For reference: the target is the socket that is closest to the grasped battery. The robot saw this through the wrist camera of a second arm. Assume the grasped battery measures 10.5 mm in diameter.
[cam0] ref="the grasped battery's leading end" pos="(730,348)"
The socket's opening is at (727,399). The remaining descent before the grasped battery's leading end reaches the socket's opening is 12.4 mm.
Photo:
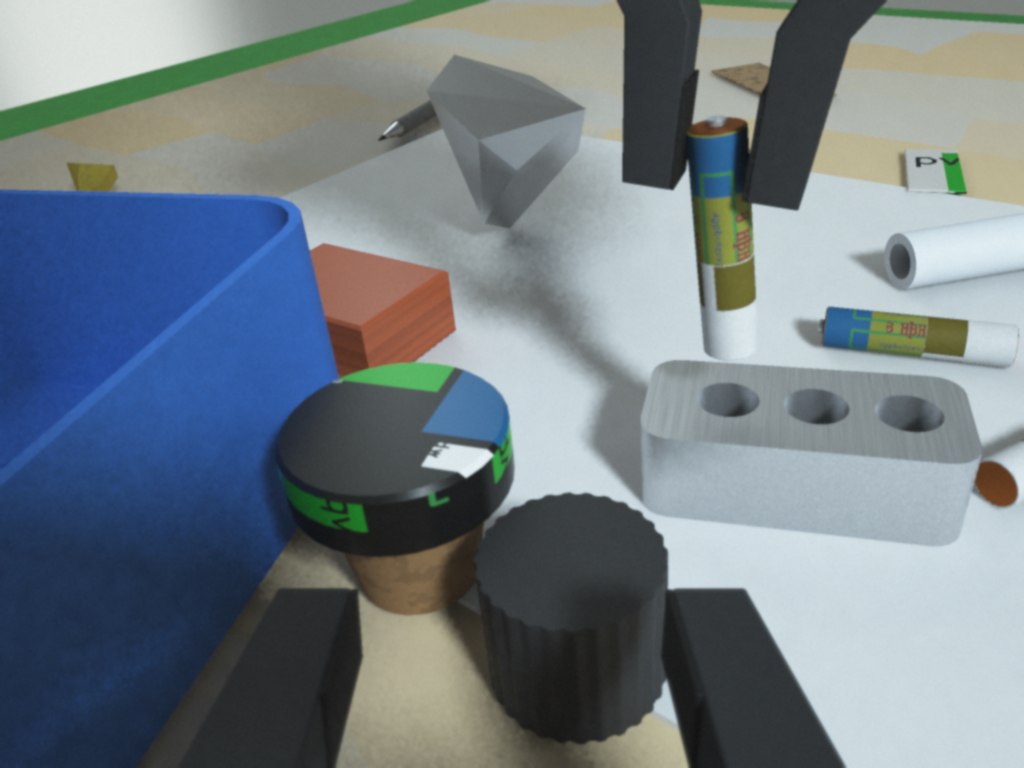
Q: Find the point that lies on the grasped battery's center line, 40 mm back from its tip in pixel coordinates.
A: (717,148)

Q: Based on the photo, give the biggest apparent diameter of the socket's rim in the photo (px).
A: 62 px

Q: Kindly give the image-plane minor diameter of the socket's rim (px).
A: 34 px

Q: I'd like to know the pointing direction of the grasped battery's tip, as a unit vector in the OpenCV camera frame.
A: [0.18, 0.85, 0.50]

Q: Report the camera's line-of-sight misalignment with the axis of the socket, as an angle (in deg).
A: 56°

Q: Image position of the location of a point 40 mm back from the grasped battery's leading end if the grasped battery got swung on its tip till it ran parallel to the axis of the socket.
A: (743,148)

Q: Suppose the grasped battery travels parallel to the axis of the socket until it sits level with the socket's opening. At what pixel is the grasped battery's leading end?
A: (727,400)

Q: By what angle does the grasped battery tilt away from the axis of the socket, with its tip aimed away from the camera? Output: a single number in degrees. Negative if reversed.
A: -1

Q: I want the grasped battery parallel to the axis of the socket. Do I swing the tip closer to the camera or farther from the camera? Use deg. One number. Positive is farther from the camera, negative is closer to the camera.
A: 1

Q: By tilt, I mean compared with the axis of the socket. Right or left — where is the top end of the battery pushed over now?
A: It is pushed over to the left.

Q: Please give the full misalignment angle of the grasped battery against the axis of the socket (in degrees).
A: 6°
